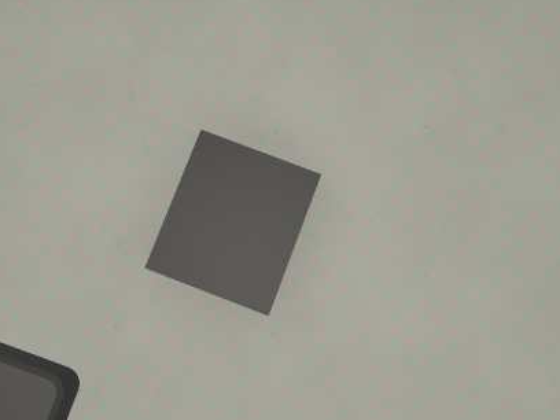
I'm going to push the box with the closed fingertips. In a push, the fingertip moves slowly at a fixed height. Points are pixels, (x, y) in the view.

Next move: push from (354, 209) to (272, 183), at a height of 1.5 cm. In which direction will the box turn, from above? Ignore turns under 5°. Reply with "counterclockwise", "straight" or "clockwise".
counterclockwise
